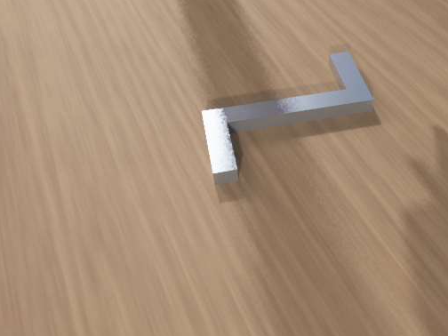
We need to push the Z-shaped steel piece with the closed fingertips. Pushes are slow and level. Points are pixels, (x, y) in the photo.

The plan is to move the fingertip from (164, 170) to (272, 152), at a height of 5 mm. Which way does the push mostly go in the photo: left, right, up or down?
right

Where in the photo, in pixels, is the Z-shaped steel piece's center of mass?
(288, 111)

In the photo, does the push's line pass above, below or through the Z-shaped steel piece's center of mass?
Below it

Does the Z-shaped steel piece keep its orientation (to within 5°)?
No
